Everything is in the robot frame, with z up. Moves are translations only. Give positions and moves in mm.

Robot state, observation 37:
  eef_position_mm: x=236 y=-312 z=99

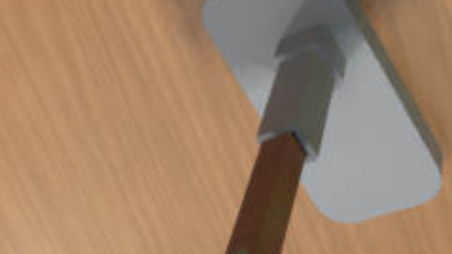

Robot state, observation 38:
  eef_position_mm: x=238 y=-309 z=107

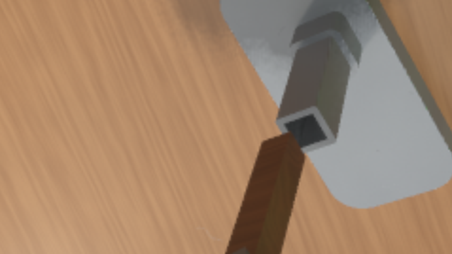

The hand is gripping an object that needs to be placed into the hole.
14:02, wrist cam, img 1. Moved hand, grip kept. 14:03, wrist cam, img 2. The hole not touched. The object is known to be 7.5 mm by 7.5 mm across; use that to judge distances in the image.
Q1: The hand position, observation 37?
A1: x=236 y=-312 z=99

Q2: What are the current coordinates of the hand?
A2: x=238 y=-309 z=107
